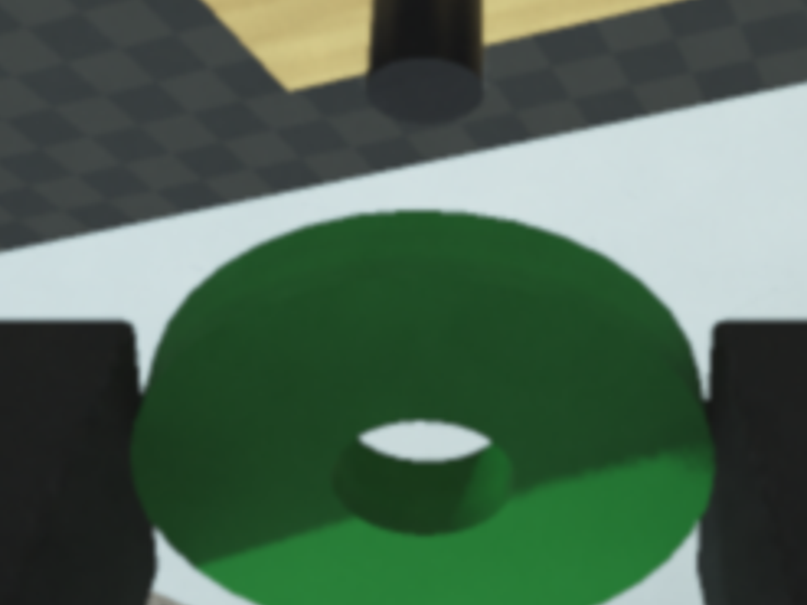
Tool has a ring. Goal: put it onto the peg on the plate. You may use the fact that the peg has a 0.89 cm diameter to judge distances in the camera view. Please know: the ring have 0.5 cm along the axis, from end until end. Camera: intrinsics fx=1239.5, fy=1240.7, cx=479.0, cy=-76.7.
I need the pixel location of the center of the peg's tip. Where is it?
(425, 92)
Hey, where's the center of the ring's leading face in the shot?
(426, 405)
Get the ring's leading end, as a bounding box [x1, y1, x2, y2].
[153, 205, 699, 564]
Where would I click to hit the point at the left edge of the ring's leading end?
(152, 398)
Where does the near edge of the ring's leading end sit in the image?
(434, 205)
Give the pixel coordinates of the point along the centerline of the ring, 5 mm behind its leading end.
(423, 478)
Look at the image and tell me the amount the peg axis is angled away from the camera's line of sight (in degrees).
57.0
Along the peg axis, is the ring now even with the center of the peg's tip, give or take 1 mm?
no
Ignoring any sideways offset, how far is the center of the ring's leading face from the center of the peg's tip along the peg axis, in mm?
23.3 mm
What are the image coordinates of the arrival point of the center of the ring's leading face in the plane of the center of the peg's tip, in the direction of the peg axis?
(434, 88)
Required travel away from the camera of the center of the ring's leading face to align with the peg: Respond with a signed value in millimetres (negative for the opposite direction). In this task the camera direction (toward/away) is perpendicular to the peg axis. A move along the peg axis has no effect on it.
0.5
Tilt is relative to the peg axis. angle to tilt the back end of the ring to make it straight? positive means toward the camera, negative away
-17.6°
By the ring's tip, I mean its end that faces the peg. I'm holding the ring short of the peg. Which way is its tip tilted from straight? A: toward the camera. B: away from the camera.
B
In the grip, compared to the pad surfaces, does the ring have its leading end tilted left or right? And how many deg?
0.0°
